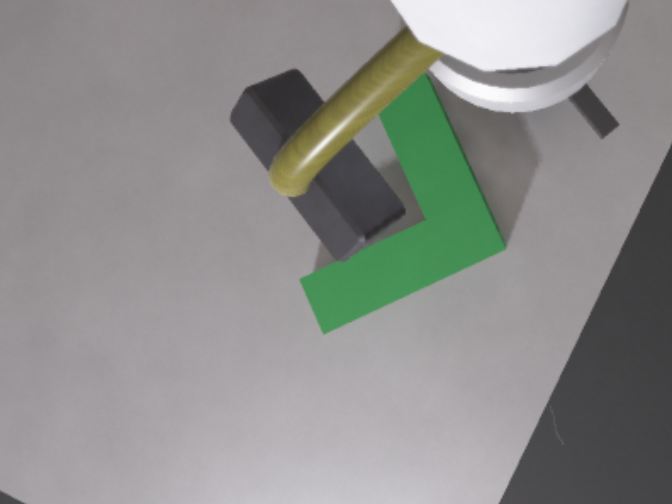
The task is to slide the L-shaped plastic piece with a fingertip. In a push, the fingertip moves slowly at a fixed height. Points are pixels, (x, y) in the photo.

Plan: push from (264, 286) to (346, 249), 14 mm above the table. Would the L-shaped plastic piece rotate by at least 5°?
No.
